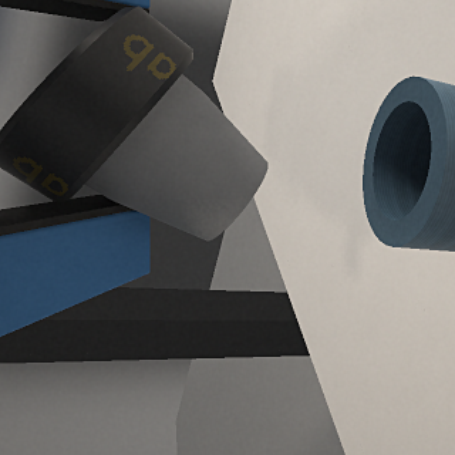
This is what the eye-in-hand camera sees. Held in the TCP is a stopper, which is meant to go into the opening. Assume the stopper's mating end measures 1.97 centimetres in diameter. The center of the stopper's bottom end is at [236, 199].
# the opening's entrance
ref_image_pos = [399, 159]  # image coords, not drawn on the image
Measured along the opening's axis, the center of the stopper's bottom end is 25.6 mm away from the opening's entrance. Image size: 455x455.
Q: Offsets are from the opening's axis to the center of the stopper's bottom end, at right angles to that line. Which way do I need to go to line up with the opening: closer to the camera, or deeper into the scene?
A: Closer to the camera.
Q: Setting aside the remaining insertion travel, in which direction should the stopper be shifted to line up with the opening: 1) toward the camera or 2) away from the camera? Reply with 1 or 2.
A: 1
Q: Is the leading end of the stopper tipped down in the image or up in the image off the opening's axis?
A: Down
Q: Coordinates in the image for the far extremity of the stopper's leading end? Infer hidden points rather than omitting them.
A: [226, 195]
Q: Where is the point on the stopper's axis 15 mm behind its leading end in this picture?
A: [154, 140]
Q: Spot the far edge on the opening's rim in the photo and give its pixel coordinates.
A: [373, 158]
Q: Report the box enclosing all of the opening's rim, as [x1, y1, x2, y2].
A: [372, 101, 431, 220]
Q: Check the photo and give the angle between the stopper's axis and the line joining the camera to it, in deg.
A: 77 deg
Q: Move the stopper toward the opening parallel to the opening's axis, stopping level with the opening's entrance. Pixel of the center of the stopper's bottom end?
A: [382, 214]
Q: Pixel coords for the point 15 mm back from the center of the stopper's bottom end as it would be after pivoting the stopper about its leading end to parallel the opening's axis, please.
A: [130, 188]
